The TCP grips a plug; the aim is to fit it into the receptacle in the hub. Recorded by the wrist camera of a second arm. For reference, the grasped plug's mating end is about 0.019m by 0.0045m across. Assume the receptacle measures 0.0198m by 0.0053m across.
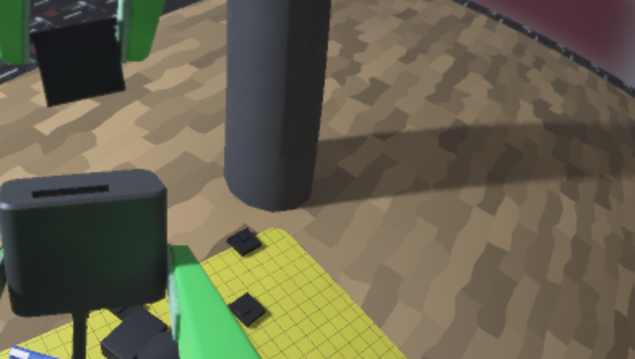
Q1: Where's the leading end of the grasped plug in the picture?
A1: (86, 97)
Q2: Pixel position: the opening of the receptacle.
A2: (71, 191)
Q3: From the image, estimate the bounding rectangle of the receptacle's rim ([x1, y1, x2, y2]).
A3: [31, 184, 112, 198]
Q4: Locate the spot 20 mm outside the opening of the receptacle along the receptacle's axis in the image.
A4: (66, 112)
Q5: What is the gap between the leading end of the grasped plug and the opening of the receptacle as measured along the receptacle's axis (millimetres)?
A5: 23.1
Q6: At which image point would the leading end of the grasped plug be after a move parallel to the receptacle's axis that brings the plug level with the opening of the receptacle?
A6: (90, 188)
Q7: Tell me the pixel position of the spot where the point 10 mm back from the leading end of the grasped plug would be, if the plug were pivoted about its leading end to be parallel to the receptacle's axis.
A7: (84, 56)
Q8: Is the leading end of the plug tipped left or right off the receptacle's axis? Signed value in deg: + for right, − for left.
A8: +9
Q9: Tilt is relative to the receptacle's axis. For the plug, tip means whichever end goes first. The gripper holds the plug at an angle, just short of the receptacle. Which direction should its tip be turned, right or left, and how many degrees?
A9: Left, 9 degrees
